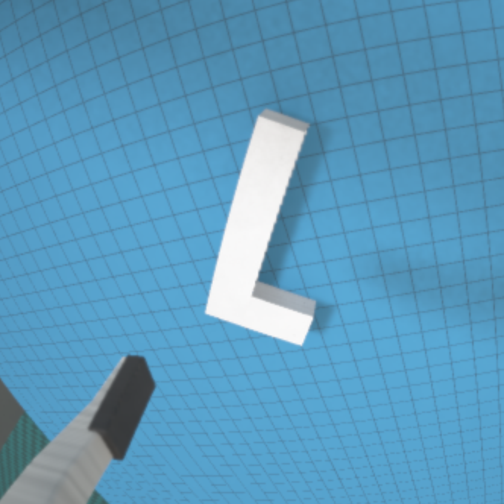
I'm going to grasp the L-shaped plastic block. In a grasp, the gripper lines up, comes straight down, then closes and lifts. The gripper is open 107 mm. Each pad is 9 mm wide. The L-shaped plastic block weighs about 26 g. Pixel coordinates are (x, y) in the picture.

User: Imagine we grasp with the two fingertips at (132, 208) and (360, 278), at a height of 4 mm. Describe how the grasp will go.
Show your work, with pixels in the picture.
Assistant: Way in: clear.
The fingers overlap it by 8 mm from their tips.
Width at the pads: 17 mm
Once gripped, the pads press on it head-on.
Weight: about 26 g
Center of mass: (257, 248), 5 mm horizontally from the middle of where it's gripped
The pads can hold that.
Answer: It's held firmly, and lifts cleanly.
